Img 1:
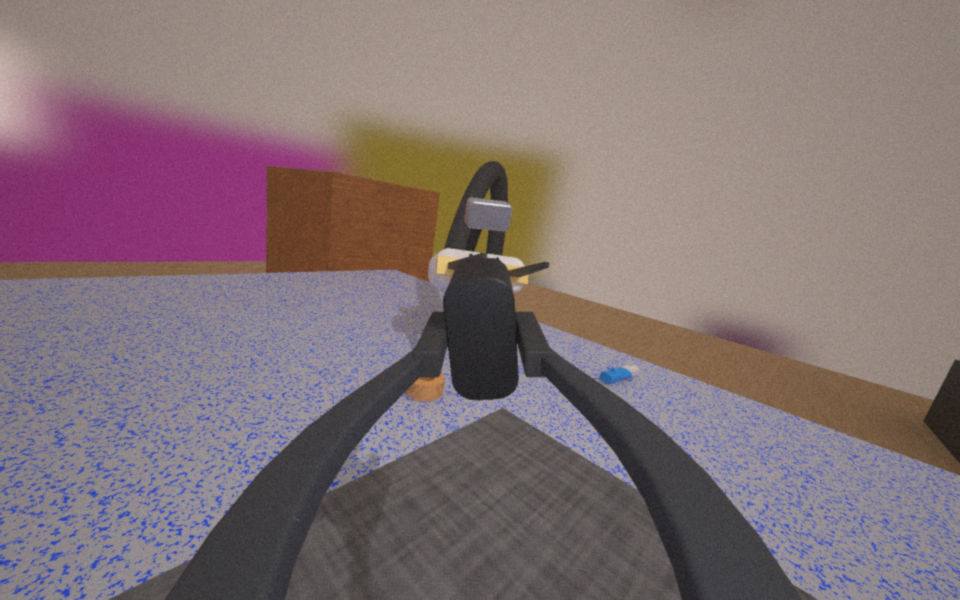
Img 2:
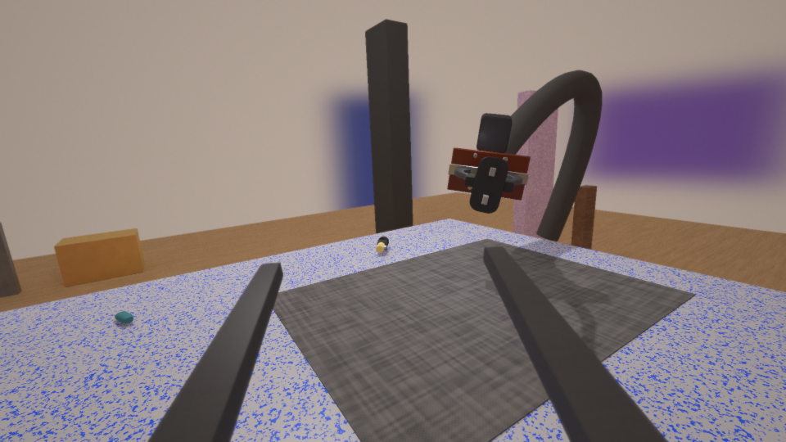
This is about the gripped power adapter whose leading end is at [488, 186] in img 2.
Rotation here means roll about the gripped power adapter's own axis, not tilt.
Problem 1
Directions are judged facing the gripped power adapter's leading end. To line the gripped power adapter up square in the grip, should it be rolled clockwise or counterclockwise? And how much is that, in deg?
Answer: 4 degrees counterclockwise

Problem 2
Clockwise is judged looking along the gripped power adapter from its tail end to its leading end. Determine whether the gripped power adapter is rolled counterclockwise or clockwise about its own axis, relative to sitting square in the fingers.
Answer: Counterclockwise

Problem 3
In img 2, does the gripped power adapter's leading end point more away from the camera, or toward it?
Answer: Toward
